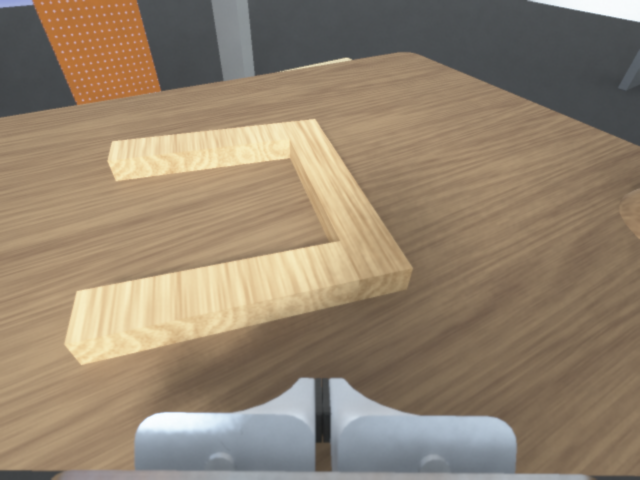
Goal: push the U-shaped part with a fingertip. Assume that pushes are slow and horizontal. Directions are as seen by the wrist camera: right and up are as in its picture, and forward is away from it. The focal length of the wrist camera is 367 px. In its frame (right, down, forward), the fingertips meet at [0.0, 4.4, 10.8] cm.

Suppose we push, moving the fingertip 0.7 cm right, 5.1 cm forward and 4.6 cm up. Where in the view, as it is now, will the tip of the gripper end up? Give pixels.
[336, 234]

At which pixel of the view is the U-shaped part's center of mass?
[262, 198]

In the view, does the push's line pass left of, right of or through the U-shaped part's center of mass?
Right of it

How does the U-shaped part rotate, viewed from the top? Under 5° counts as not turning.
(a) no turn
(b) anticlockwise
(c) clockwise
b

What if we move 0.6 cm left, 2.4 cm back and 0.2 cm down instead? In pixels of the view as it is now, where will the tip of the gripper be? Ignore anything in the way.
[297, 443]
